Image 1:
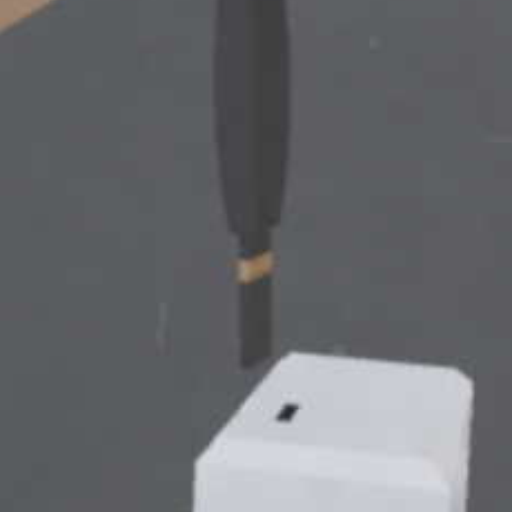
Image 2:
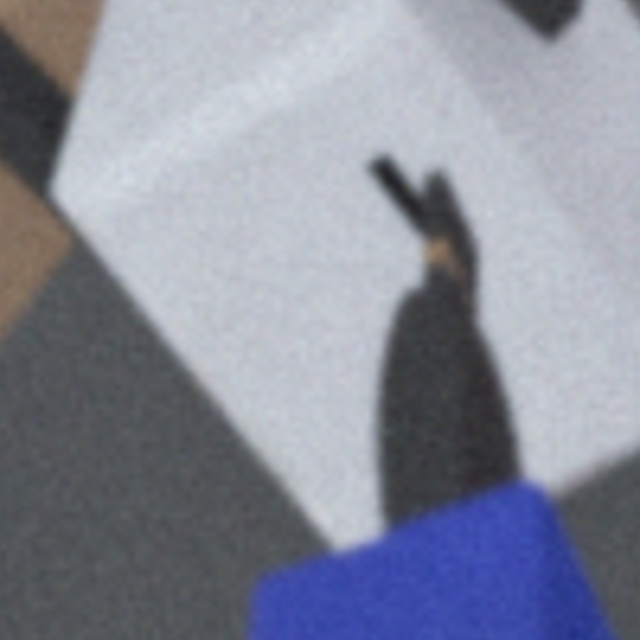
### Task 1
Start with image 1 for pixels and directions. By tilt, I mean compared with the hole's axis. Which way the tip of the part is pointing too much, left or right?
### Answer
It points too much to the right.
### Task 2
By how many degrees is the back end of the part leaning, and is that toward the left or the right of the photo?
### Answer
3.1°, toward the left.
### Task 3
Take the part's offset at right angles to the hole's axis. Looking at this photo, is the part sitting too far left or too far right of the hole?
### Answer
It's sitting too far left.
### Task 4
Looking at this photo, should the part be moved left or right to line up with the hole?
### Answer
It should be moved right.
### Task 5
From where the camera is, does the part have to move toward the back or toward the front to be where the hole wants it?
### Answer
front
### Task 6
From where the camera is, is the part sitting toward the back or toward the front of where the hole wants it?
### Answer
back
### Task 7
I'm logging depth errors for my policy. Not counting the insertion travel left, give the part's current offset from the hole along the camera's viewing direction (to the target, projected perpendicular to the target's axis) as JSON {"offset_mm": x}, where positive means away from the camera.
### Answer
{"offset_mm": 0.7}
